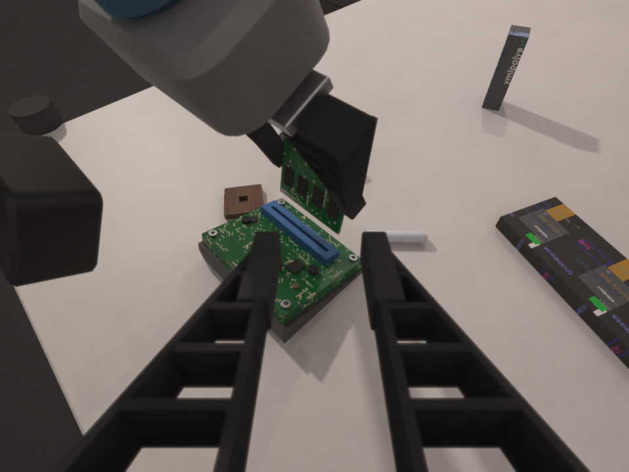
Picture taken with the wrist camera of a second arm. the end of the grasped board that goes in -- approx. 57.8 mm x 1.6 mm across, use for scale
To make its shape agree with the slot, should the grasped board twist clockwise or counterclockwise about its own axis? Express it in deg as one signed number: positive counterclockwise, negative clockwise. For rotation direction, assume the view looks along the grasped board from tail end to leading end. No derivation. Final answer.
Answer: 0
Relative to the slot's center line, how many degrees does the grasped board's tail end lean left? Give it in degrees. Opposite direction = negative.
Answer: 0
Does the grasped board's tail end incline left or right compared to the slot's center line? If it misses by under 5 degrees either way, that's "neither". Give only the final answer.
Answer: neither
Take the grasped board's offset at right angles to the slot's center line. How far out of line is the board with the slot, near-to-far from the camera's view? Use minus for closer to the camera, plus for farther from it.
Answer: -2 mm
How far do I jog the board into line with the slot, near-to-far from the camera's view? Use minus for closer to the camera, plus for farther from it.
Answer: +2 mm
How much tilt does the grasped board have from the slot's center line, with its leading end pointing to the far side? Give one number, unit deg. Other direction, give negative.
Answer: 0
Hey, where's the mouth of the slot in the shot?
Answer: [298, 227]
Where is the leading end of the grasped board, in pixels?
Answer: [308, 211]
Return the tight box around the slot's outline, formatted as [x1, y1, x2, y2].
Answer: [271, 205, 328, 251]
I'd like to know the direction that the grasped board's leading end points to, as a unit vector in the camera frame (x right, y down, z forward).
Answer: [-0.14, 0.73, 0.66]
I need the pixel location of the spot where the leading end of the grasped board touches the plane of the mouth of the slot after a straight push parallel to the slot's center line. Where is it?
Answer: [305, 230]
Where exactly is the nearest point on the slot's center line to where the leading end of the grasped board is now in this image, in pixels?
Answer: [301, 208]
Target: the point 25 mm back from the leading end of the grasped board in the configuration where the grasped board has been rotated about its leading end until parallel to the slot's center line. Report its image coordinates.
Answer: [312, 180]
